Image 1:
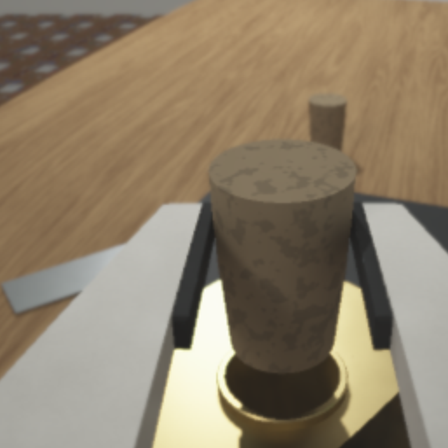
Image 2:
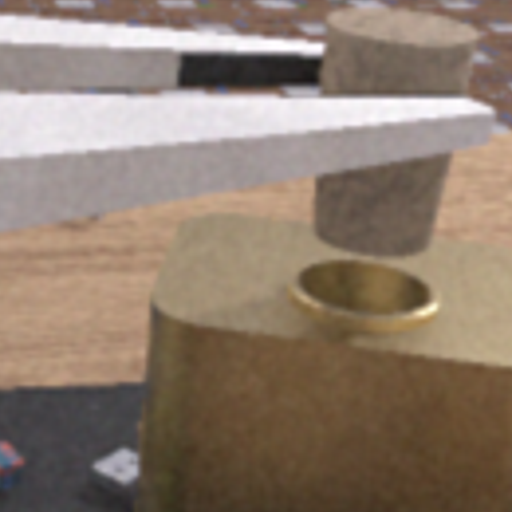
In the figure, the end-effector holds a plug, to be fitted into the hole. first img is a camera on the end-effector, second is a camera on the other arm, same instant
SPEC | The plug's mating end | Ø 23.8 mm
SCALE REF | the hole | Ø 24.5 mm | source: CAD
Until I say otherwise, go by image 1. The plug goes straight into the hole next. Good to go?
Yes. It's lined up and straight, so guide it straight in.
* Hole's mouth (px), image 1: (282,373)
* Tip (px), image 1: (282,337)
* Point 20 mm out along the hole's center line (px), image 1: (282,296)
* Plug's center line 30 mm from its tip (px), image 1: (282,205)
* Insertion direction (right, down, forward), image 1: [0.00, 0.91, 0.41]
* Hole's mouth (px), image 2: (364,286)
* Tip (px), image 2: (371,235)
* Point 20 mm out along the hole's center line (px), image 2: (379,180)
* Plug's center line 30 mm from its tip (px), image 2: (395,68)
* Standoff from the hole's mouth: 9.9 mm
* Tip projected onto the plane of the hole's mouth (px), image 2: (364,286)
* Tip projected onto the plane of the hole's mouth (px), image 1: (282,373)
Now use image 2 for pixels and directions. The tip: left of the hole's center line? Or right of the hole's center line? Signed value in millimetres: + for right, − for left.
0.0
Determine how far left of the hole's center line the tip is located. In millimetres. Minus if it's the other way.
0.0
